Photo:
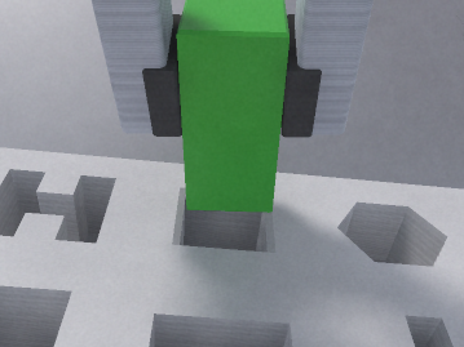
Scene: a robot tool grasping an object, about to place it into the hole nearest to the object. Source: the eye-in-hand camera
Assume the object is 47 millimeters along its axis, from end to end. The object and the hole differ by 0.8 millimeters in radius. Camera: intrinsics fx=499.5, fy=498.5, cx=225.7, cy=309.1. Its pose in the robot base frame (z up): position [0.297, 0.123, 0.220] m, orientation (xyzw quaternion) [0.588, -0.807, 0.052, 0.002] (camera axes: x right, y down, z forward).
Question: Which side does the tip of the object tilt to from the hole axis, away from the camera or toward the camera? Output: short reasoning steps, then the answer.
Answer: If it were straight, the object would be seen about 58° from end-on
It's seen about 55° from end-on
Its back end leans 58 - 55 = 3° toward the camera, so its tip points away from the camera
Answer: away
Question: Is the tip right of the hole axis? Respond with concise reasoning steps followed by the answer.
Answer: Tip at [230, 188], hole at [224, 218]
Gap along the axis ≈ 8.3 mm
Pushed straight in, it lands at [227, 211]
Its miss has a component of 2.3 px right
Scale that way ≈ 3.26 px/mm
Offset = 2.3 / 3.26 = 0.7 mm
Answer: yes
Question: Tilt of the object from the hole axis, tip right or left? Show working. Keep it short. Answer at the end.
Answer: Tip at [230, 188]
30 mm back along its center line: [232, 87]
If it were straight, that would be at [242, 86]
The difference has a component of 9.3 px left
At about 3.95 px/mm, that's 9.3 / 3.95 = 2.4 mm
Its back end leans asin(2.4 / 30) = 5° that way, so its tip points right
Answer: right
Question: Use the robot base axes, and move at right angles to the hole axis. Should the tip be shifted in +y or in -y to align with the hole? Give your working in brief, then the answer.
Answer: Move right ≈ -0.7 mm, along [-0.41, -0.91, 0.03]
Move away from the camera ≈ -3.7 mm, along [0.70, -0.34, -0.63]
y: -0.7 × -0.91 + -3.7 × -0.34 = 1.9 mm
Answer: +y
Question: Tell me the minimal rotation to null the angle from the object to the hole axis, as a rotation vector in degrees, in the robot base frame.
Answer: [4, 1, -3]
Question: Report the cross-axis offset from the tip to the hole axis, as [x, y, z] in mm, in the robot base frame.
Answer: [-2.3, 1.9, 2.3]
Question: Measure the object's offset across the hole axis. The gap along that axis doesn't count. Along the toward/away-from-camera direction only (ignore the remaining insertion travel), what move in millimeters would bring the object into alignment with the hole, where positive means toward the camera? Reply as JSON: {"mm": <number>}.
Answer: {"mm": 3.7}
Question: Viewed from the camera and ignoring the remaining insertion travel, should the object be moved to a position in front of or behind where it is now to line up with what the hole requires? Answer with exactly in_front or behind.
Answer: in_front
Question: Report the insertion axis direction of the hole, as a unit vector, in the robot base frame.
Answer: [-0.59, 0.24, -0.77]
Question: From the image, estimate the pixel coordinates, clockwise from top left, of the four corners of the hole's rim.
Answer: [185, 191], [264, 198], [268, 248], [179, 240]
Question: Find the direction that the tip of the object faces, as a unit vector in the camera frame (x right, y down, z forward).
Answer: [-0.01, 0.66, 0.75]
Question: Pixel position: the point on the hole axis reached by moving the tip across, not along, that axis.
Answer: [227, 194]
